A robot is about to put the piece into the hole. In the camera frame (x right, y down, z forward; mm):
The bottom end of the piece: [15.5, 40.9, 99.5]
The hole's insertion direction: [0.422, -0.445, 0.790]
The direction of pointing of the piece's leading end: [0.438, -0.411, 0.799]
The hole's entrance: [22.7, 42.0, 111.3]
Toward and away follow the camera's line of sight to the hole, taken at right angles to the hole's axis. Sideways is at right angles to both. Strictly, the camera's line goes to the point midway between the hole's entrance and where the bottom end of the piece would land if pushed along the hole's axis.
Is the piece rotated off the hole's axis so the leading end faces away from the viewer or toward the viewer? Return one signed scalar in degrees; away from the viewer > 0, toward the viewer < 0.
2
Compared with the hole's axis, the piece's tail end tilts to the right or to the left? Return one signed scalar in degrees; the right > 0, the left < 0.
-1
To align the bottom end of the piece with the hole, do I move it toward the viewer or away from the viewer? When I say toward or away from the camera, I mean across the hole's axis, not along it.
Away
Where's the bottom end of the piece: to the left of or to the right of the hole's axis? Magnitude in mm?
Left, 3.4 mm
